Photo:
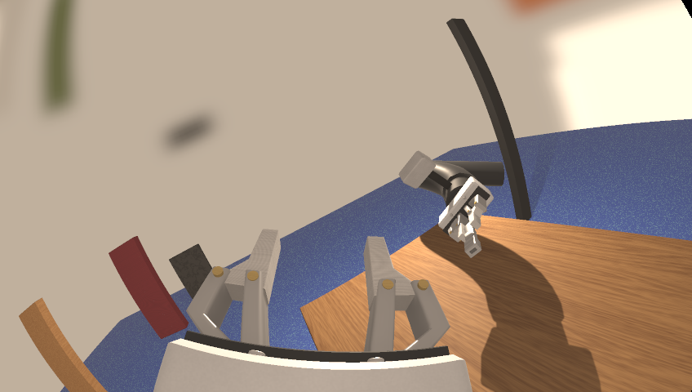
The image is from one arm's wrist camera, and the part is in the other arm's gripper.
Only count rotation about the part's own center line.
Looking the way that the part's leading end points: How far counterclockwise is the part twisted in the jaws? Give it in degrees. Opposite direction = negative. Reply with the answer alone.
10
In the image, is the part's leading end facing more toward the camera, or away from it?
Toward
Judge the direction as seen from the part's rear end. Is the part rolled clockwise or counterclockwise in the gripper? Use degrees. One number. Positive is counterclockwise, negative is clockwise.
10
